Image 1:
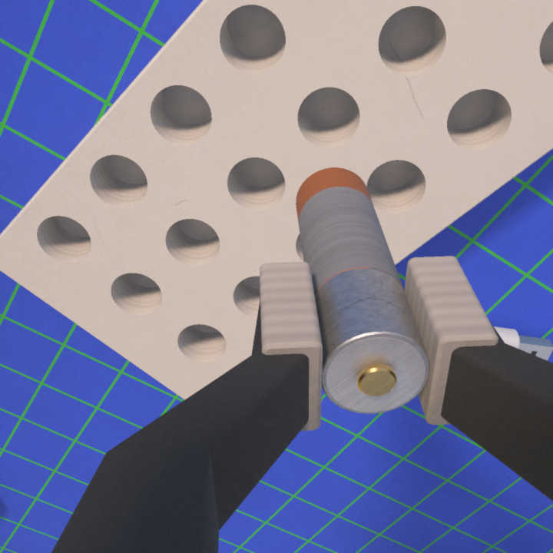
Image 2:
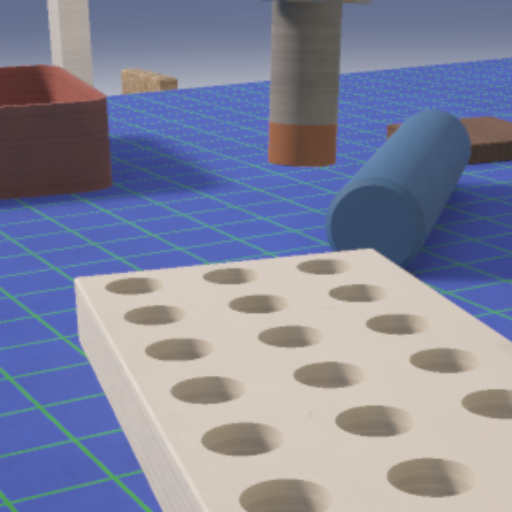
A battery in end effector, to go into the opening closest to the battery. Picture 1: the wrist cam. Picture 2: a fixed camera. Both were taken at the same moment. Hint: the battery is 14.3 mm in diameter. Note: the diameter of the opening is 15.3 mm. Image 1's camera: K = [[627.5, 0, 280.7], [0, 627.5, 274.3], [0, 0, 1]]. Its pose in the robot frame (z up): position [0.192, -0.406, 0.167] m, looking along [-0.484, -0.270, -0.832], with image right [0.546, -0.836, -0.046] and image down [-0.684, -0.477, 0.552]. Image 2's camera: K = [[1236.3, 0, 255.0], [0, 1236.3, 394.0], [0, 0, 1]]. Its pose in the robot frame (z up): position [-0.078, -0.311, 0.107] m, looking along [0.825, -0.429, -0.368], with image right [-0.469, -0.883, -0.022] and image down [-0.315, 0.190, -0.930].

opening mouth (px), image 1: (328, 118)
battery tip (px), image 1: (332, 200)
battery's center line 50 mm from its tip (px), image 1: (375, 376)
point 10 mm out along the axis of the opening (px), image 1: (329, 133)
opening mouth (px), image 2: (291, 336)
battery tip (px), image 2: (301, 163)
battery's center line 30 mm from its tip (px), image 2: (307, 15)
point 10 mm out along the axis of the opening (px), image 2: (291, 293)
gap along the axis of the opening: 38.9 mm
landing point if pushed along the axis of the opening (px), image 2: (303, 337)
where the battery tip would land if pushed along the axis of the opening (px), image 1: (328, 129)

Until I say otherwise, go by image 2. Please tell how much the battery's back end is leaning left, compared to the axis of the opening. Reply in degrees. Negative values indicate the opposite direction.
-2

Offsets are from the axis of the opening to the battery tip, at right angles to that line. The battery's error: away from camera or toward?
Toward the camera.

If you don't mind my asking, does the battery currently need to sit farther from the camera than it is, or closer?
farther

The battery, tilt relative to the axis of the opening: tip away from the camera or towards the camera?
towards

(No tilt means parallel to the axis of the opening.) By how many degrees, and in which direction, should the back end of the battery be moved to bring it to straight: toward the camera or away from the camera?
5°, toward the camera

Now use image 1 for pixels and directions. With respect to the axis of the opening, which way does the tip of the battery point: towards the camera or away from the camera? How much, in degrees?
towards, 1 degree

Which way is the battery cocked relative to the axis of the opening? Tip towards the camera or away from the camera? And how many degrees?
towards, 1 degree

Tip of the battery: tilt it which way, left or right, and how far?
5° to the right
